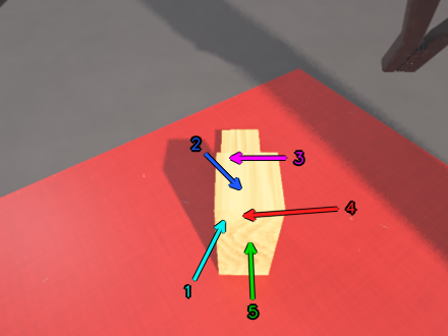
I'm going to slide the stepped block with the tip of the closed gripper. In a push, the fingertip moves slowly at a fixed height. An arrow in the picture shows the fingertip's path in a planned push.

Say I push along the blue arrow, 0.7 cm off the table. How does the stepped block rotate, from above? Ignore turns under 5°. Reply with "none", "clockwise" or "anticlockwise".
clockwise
